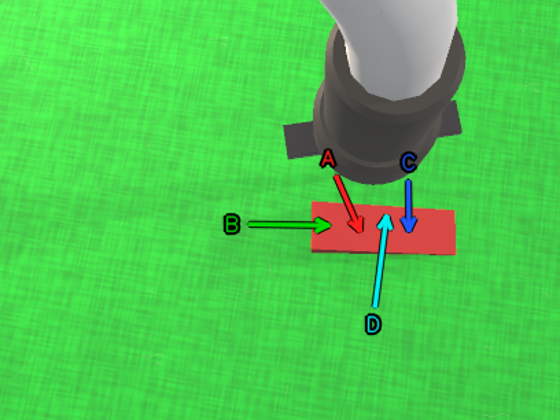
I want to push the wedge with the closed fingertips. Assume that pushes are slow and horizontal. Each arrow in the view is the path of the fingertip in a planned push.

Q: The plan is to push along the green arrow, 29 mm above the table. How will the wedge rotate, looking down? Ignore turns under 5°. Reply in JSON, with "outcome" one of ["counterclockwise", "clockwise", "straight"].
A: {"outcome": "straight"}
